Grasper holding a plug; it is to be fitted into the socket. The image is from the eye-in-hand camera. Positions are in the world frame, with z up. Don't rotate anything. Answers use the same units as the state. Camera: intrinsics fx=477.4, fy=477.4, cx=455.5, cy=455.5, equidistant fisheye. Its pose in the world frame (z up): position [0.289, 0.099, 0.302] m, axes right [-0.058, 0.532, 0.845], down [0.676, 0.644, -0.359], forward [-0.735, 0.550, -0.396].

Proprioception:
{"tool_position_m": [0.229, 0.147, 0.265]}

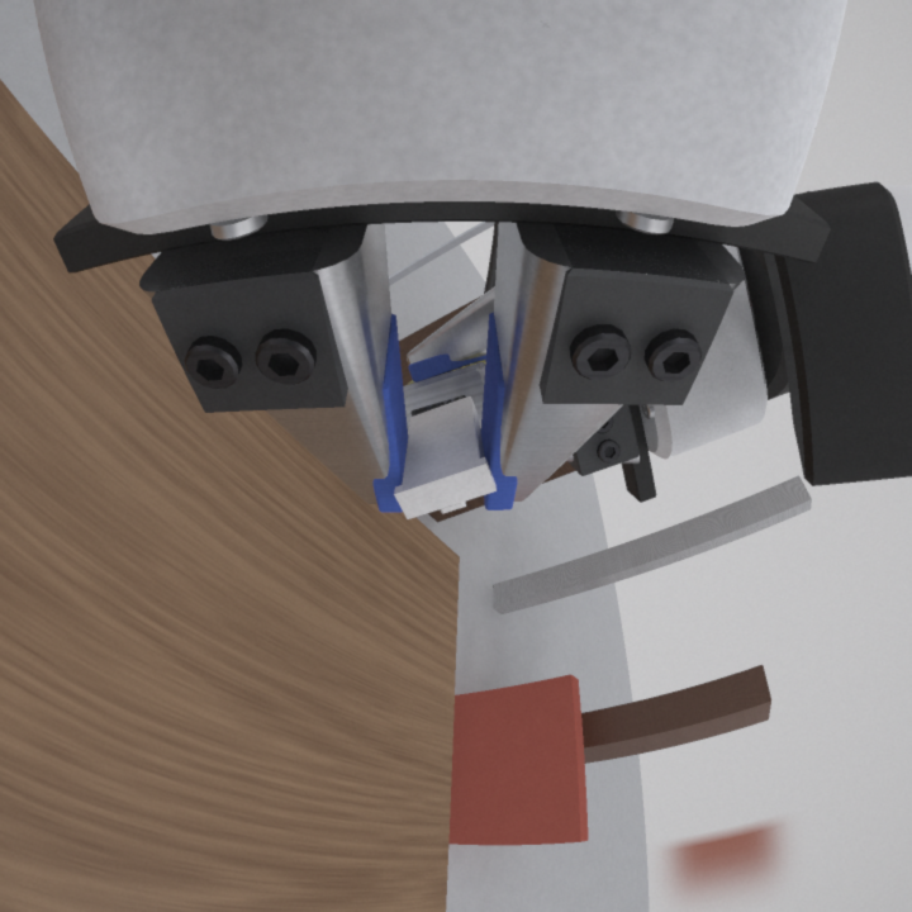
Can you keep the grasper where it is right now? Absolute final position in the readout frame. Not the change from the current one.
[0.229, 0.147, 0.265]
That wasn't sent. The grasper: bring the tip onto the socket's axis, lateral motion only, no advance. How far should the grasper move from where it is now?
[0.000, 0.000, -0.003]
